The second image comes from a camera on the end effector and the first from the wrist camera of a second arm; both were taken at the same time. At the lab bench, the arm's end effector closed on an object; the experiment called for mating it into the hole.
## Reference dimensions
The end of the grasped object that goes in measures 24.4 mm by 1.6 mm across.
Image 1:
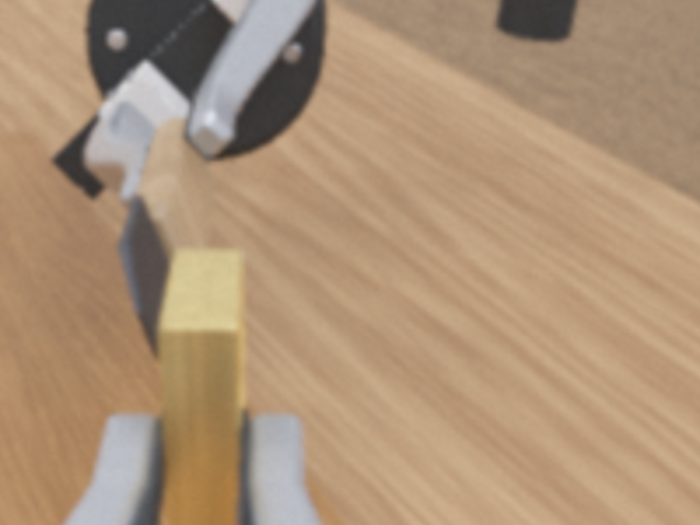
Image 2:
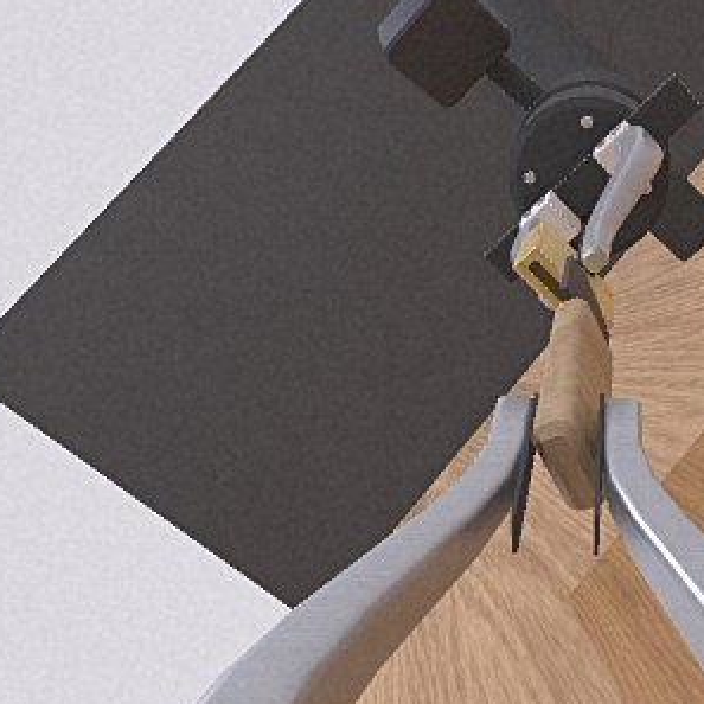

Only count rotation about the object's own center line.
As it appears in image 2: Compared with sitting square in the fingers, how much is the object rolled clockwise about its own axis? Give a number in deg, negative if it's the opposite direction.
-24.4
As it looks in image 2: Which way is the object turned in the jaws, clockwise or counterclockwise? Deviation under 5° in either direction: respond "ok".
counterclockwise
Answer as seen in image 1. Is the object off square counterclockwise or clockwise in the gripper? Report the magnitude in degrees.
24.4° clockwise
